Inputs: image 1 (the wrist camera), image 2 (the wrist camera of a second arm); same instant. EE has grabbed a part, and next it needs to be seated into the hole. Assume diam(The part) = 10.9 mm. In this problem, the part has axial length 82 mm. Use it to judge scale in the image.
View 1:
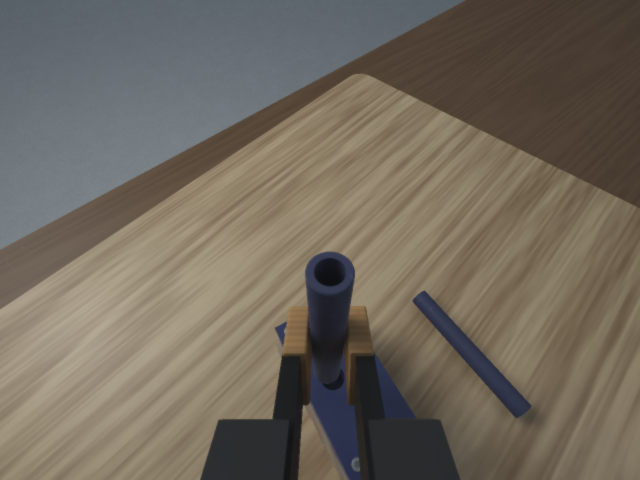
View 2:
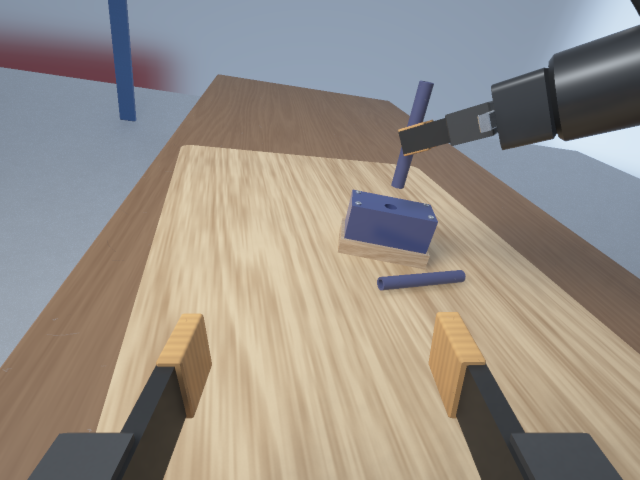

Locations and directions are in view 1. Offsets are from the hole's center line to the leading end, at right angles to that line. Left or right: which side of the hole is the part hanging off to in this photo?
left
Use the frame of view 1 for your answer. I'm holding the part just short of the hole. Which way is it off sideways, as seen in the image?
Left.
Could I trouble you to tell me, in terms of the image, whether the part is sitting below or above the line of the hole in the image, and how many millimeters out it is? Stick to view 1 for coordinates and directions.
Below, 1.3 mm
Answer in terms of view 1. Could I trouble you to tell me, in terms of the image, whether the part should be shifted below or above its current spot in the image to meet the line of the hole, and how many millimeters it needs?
Above, 1.3 mm
